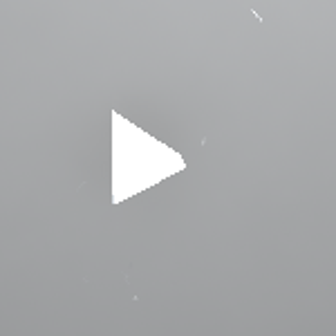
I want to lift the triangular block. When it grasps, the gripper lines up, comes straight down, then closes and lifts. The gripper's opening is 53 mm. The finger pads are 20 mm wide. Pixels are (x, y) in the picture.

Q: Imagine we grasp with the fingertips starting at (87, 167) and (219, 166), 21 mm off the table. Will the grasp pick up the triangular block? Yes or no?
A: No
